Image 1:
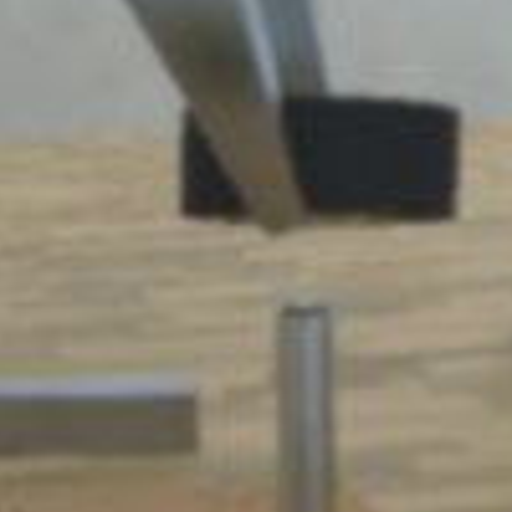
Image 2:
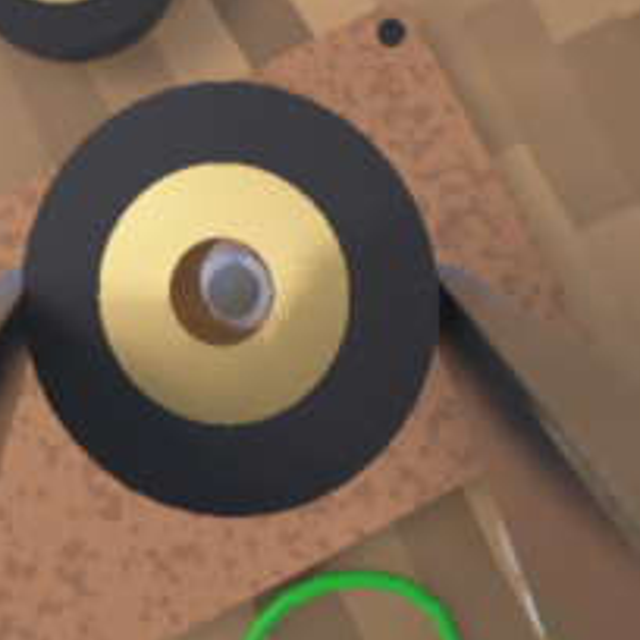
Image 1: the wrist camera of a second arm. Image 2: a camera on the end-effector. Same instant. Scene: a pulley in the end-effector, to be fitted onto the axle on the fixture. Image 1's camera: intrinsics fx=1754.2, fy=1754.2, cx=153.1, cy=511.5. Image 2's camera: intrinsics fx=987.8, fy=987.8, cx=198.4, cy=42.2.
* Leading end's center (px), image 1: (317, 219)
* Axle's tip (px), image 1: (305, 302)
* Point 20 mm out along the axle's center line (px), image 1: (305, 176)
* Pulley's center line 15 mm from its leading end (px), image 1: (320, 122)
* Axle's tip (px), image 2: (233, 291)
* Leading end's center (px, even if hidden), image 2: (246, 280)
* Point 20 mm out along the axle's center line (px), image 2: (238, 304)
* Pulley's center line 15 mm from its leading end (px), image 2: (223, 290)
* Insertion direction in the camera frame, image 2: [0.01, 0.17, 0.98]
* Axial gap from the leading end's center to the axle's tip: 13.3 mm
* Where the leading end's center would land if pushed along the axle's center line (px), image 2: (242, 274)
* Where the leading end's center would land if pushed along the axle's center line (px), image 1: (317, 303)

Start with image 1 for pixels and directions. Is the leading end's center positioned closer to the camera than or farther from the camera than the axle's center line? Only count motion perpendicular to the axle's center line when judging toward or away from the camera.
Closer

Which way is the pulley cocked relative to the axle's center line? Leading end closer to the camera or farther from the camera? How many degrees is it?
Closer, 11°

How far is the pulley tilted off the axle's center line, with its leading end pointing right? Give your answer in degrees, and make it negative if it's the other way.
-2
